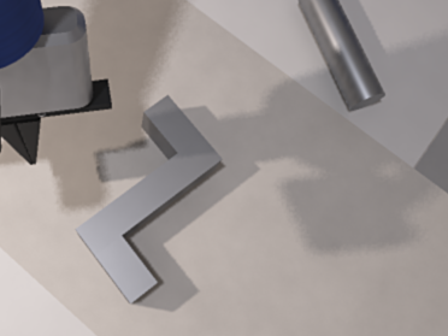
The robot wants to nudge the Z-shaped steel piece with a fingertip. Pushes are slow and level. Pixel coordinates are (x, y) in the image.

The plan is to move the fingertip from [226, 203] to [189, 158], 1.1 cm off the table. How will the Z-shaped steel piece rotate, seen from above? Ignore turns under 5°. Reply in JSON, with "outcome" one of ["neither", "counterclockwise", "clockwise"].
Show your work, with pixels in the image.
In the image, it goes mostly up.
The center of mass is at [148, 198].
The push's line passes right of the center of mass.
Pushing up, right of the center of mass, turns it counterclockwise.
Answer: {"outcome": "counterclockwise"}
